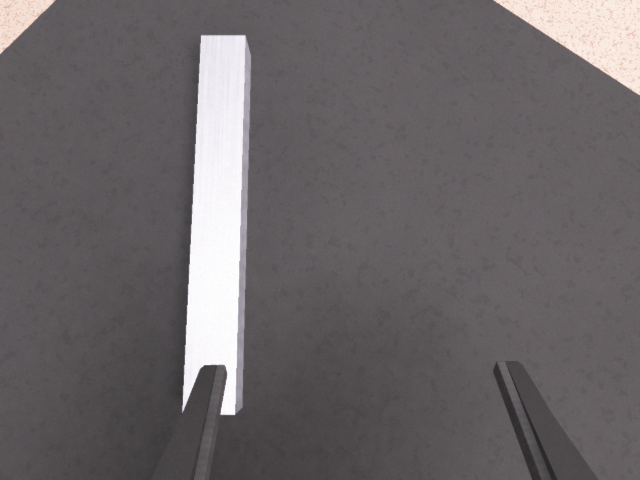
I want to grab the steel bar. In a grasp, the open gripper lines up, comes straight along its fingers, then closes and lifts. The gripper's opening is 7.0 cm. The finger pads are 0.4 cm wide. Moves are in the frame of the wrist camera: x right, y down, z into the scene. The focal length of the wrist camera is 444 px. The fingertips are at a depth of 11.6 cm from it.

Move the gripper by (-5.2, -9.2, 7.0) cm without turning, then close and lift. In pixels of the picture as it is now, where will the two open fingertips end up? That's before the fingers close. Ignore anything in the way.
(137, 101) and (304, 99)

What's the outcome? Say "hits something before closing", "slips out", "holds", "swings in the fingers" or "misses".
holds

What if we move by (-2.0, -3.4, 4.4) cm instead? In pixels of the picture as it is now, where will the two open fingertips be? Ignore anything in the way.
(197, 240) and (391, 237)

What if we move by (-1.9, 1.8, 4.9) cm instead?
(204, 378) and (391, 376)
